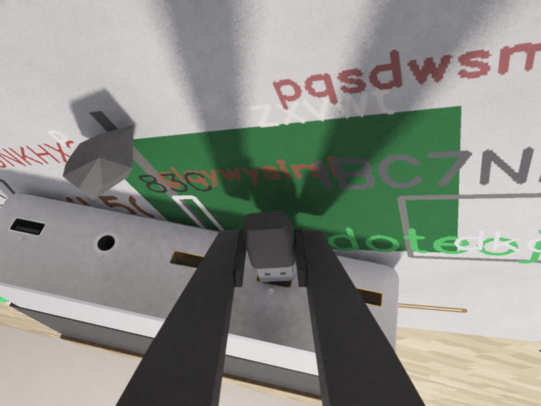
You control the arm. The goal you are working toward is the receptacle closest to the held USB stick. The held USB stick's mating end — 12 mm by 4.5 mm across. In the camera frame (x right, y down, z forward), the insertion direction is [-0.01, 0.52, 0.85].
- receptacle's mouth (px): (274, 277)
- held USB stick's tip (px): (276, 275)
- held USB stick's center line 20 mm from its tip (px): (270, 246)
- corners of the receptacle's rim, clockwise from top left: (259, 268), (292, 275), (289, 287), (256, 280)
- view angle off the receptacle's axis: 21°
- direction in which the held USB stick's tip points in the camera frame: [0.11, 0.62, 0.78]
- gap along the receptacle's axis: 3 mm
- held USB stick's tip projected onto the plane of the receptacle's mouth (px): (276, 278)
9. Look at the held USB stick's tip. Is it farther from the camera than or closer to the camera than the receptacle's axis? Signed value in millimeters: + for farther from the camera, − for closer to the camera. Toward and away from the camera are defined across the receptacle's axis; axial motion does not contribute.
0
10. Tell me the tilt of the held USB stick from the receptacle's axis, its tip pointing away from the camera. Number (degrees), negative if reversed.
-7
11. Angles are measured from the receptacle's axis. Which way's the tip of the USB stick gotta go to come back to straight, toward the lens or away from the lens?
Away
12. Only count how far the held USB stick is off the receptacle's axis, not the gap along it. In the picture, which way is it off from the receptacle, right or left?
right
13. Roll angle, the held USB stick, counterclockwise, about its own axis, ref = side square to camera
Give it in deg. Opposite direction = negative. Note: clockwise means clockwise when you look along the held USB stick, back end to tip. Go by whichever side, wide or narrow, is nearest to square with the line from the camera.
-10
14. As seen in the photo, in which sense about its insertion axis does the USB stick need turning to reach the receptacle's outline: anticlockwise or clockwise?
clockwise
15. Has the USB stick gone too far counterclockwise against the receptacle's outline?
Yes
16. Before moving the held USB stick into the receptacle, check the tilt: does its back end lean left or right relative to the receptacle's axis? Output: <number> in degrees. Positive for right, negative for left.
-7
